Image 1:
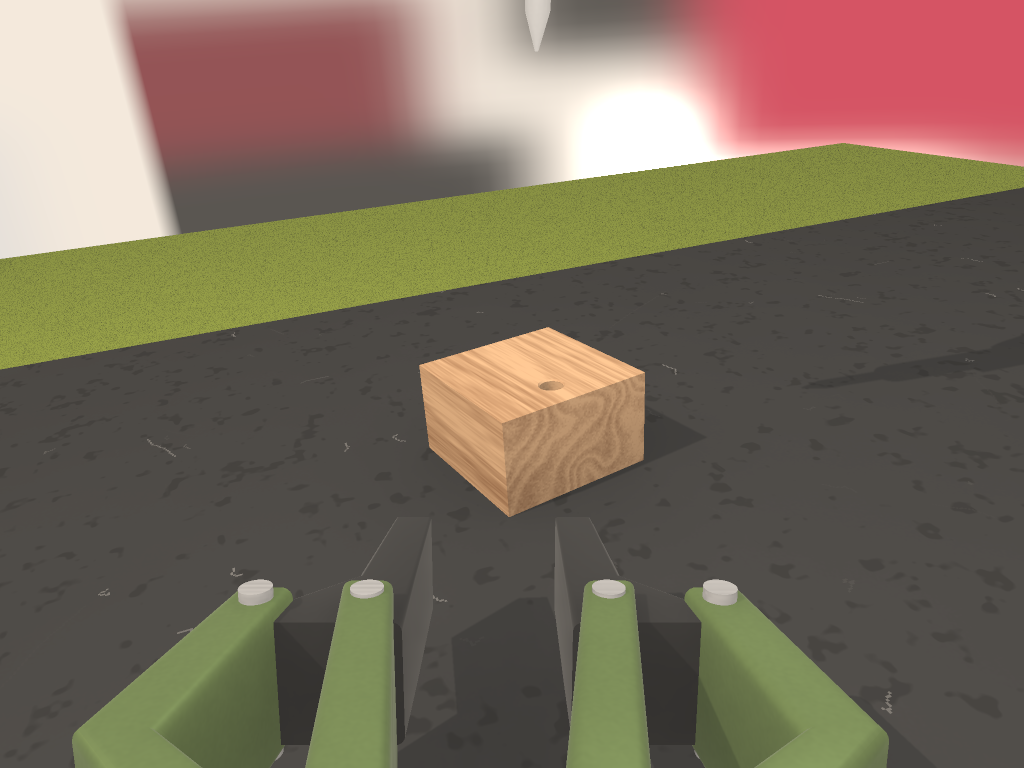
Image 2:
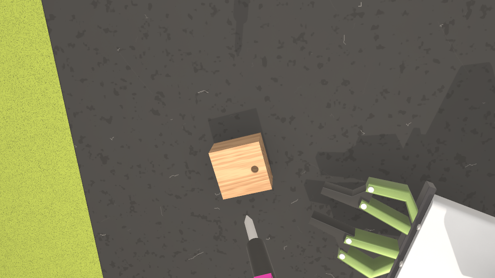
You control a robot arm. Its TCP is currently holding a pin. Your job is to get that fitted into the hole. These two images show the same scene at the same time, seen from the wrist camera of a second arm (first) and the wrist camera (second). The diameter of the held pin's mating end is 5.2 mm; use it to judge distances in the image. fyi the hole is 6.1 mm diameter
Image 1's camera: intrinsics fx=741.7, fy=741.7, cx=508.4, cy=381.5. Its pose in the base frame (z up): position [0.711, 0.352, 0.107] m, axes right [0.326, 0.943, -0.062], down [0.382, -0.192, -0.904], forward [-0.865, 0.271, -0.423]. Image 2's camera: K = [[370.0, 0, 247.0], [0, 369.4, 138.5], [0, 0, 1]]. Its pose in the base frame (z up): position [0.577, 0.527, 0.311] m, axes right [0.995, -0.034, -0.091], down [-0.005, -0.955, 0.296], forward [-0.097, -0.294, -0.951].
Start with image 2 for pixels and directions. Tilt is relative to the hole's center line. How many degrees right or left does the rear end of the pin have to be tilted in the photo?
13° left.
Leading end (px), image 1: (536, 50)
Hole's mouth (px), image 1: (551, 384)
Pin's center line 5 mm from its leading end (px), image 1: (537, 24)
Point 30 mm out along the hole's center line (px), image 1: (546, 269)
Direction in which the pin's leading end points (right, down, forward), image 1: [-0.01, 0.79, 0.62]
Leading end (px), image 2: (246, 215)
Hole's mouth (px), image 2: (254, 169)
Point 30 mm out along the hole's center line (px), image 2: (251, 184)
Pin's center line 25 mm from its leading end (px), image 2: (253, 237)
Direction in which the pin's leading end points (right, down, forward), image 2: [-0.15, -0.30, 0.94]
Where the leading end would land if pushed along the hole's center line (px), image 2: (255, 169)
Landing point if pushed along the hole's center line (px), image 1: (550, 385)
